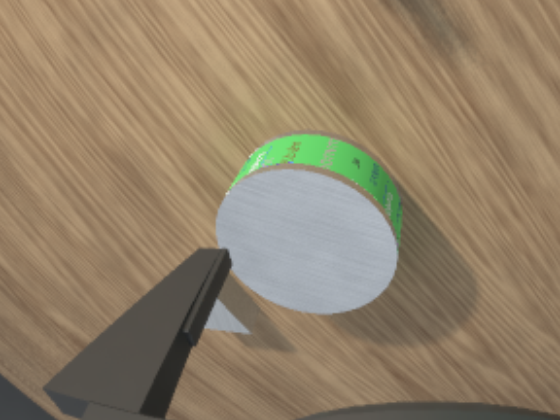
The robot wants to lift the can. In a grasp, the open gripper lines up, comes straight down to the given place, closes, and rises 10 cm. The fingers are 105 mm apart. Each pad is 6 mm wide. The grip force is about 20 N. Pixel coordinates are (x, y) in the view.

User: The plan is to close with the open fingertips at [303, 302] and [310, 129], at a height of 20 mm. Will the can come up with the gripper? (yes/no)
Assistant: yes
